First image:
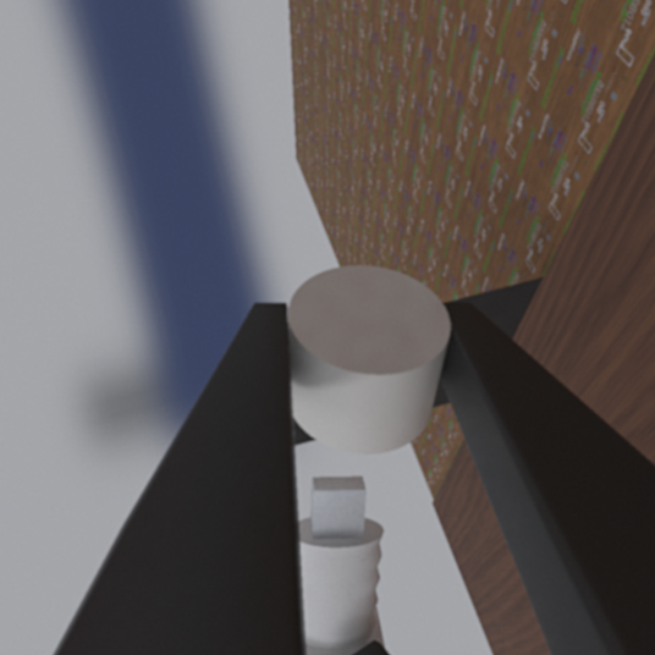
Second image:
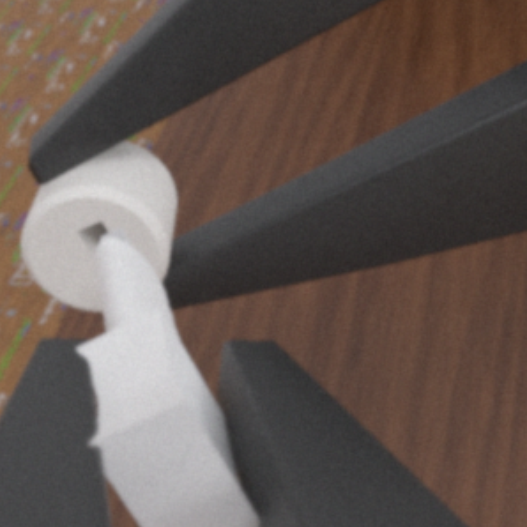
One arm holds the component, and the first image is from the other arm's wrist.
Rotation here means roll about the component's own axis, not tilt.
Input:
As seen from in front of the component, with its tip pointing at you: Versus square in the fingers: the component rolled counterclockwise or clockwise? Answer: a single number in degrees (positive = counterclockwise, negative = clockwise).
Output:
-31
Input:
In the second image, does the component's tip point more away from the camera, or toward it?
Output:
away
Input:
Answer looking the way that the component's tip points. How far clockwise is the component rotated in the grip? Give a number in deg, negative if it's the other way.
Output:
-31
